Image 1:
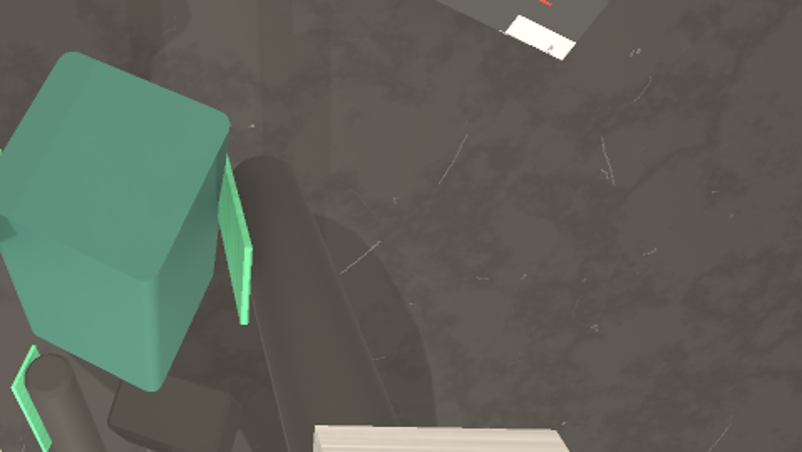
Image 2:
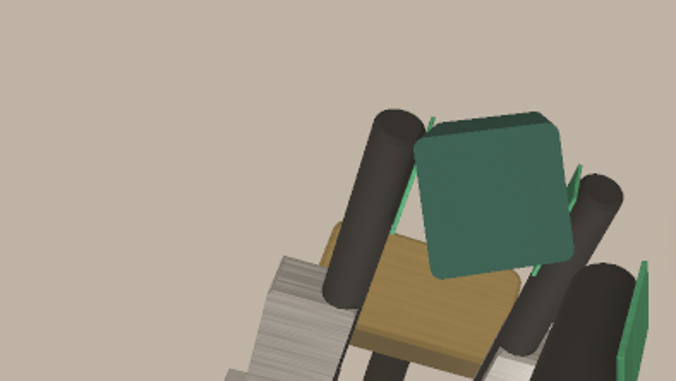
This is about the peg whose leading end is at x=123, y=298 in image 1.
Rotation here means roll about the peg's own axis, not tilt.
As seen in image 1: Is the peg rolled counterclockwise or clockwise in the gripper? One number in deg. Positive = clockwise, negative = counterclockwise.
26
